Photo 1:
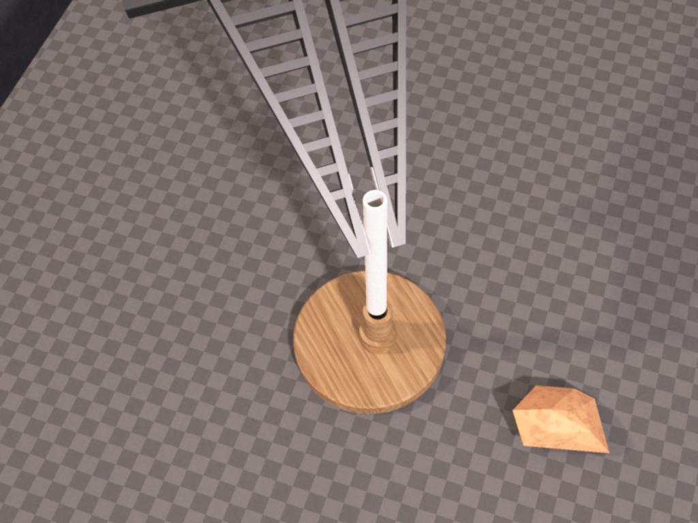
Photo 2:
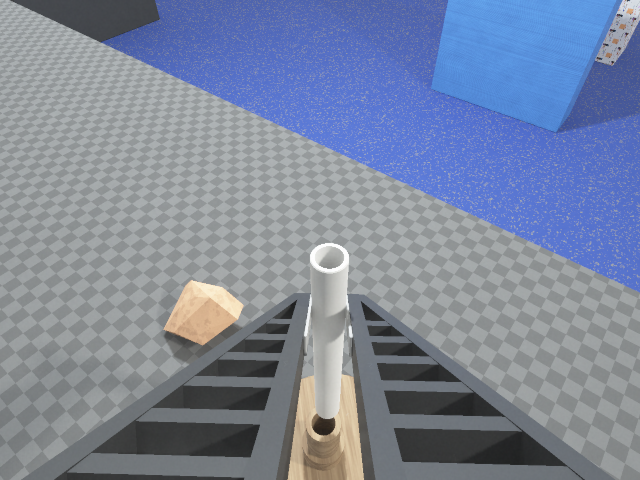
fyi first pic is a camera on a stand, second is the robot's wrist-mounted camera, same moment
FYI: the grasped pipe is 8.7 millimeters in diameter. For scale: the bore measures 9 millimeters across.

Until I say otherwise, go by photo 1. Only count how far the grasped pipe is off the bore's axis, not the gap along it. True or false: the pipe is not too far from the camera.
True
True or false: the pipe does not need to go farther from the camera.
False
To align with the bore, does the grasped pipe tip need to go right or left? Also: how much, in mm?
1 mm right
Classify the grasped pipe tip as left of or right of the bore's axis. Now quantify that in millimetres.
1 mm left
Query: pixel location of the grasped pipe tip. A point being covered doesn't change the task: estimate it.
[376, 306]
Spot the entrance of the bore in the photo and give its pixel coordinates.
[377, 310]
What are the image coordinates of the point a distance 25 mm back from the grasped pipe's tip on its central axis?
[376, 278]
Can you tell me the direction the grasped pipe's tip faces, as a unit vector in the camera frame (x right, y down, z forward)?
[0.03, 0.50, 0.87]
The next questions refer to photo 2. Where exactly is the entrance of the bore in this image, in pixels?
[323, 423]
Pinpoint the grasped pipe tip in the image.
[327, 406]
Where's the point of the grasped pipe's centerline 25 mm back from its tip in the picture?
[327, 375]
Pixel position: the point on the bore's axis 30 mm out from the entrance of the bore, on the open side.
[323, 388]
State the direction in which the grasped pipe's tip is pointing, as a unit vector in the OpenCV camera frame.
[0.01, 0.67, 0.74]
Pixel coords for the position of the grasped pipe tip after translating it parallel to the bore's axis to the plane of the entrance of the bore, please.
[327, 416]
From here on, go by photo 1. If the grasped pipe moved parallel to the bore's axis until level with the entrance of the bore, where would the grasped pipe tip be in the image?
[376, 316]
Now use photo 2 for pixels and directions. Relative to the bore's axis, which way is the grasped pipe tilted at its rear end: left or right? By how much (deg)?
0.1° left
